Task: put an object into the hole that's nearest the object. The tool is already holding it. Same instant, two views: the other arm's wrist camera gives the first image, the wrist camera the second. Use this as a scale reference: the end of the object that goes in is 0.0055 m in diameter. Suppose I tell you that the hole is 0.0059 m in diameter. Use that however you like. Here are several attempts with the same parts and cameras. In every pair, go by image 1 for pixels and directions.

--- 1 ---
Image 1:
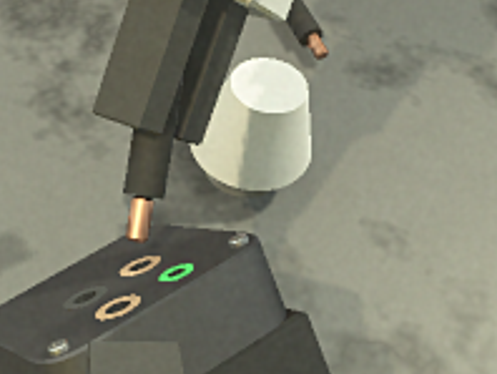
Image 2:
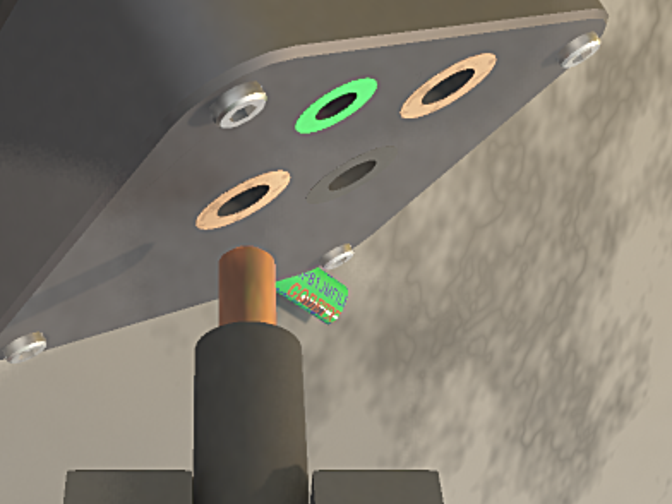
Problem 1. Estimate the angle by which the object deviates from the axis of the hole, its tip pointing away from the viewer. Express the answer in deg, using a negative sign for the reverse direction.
-12

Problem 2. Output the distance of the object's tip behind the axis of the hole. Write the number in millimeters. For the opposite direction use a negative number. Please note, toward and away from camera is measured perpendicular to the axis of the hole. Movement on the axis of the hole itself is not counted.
2.1

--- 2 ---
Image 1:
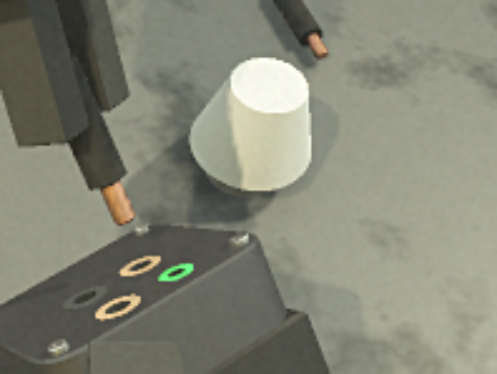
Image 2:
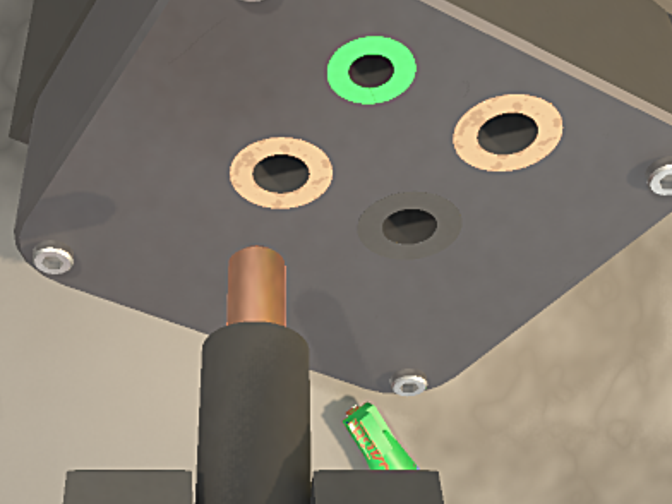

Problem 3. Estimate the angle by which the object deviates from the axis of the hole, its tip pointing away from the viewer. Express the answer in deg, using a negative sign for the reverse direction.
-1

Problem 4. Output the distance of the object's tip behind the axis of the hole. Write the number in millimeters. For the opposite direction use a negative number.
2.2
